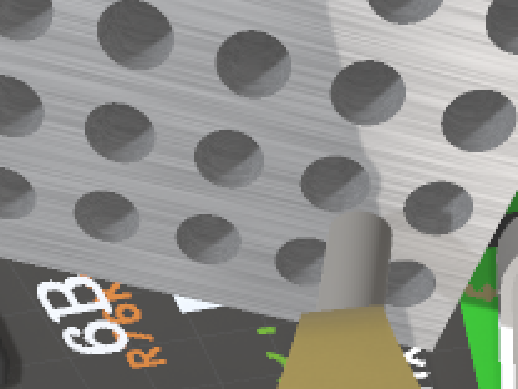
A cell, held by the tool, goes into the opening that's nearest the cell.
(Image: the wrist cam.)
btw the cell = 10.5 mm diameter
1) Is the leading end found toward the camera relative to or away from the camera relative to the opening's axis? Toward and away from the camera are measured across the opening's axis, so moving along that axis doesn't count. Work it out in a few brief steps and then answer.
Leading end at (360, 232), opening at (335, 184)
Gap along the axis ≈ 6.8 mm
Pushed straight in, it lands at (361, 205)
Its miss has a component of 20.9 px away from the camera
Scale that way ≈ 4.79 px/mm
Offset = 20.9 / 4.79 = 4.4 mm
Final answer: away
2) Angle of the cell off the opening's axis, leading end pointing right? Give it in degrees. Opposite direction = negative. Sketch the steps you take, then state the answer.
Leading end at (360, 232)
10 mm back along its center line: (354, 278)
If it were straight, that would be at (360, 273)
The difference has a component of 5.3 px left
At about 6.36 px/mm, that's 5.3 / 6.36 = 0.8 mm
Its rear end leans asin(0.8 / 10) = 5° that way, so its leading end points right
Final answer: 5
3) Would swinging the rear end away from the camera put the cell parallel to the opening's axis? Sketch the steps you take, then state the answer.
Leading end at (360, 232)
10 mm back along its center line: (354, 278)
If it were straight, that would be at (360, 273)
The difference has a component of 5.1 px away from the camera
At about 4.69 px/mm, that's 5.1 / 4.69 = 1.1 mm
Its rear end leans asin(1.1 / 10) = 6° that way, so its leading end points toward the camera
Final answer: no
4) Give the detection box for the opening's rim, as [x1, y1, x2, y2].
[300, 156, 370, 211]
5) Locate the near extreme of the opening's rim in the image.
(335, 155)
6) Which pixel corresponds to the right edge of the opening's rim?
(370, 185)
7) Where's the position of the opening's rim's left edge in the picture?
(300, 183)
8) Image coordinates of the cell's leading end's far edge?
(360, 253)
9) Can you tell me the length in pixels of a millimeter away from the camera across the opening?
4.9
